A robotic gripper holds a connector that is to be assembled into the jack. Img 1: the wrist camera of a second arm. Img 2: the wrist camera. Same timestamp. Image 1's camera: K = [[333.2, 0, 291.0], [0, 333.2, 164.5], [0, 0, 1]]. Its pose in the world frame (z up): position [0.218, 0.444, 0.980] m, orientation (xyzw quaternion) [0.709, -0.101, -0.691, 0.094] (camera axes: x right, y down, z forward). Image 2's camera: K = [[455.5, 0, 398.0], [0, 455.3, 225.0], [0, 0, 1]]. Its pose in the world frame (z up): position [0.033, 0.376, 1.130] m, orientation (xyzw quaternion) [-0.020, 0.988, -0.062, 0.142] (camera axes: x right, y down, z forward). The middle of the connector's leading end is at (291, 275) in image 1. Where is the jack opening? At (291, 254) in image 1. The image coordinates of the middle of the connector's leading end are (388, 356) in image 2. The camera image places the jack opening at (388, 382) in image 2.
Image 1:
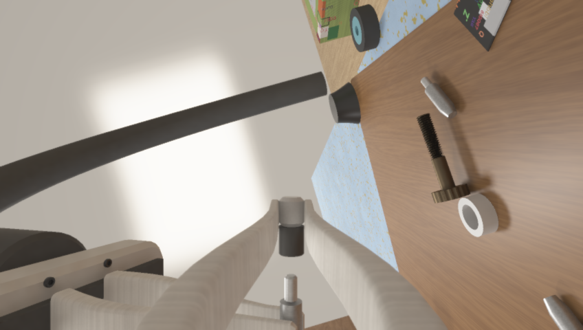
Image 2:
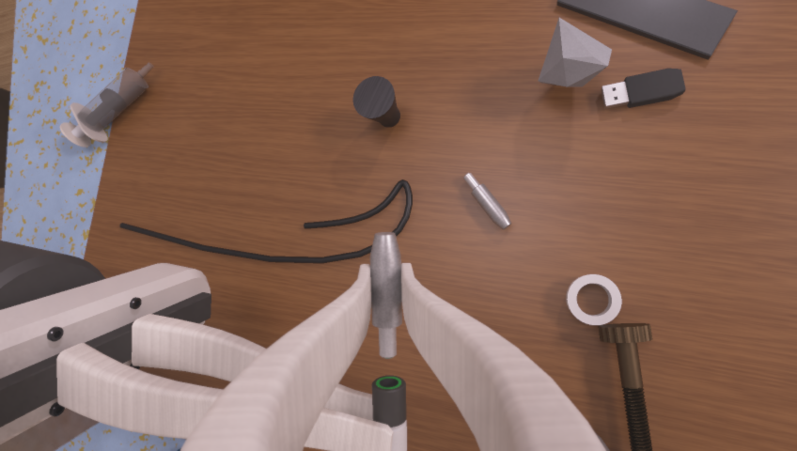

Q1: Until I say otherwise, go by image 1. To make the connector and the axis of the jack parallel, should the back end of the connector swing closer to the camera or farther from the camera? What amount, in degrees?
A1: 0°
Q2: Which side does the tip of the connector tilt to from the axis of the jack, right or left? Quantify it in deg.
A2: 0°
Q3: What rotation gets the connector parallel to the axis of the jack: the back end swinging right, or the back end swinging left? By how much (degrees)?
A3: 0°
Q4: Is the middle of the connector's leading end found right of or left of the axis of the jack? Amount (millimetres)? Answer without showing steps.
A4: left, 0.2 mm
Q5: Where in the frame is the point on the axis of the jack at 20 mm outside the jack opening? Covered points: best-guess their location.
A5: (291, 301)
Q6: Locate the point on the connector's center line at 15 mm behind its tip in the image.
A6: (291, 310)
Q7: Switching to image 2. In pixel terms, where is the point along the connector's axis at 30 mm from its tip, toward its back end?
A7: (385, 263)
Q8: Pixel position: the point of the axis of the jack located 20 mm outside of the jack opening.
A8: (387, 322)
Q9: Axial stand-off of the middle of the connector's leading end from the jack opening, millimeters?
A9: 9.0 mm
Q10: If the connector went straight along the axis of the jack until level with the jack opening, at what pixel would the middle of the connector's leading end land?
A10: (388, 383)
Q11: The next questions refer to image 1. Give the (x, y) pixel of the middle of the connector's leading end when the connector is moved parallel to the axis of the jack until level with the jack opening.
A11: (291, 253)
